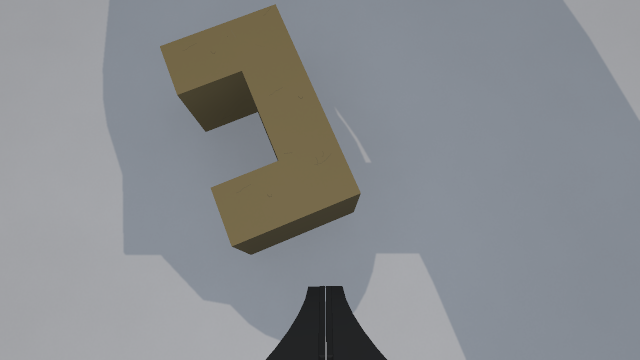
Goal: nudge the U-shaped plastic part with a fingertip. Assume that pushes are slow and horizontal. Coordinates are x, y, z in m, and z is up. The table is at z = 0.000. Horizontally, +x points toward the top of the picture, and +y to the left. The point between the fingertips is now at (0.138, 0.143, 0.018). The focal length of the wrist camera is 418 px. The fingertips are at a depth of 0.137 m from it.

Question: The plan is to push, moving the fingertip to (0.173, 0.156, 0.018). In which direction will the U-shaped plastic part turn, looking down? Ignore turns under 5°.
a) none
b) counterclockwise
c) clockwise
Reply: a

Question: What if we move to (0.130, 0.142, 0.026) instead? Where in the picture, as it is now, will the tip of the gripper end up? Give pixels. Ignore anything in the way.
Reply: (331, 317)

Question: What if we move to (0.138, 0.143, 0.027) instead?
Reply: (325, 291)

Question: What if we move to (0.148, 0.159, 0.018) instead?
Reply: (280, 258)
